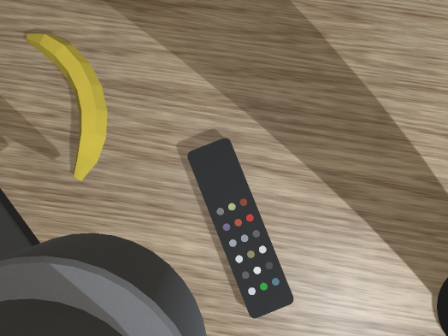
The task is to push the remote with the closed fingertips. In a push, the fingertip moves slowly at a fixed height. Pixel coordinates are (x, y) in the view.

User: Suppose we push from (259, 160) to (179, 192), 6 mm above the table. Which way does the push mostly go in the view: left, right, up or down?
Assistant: left

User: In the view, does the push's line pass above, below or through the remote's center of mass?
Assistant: Above it

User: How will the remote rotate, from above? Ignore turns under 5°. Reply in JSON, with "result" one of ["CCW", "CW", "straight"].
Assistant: {"result": "CCW"}
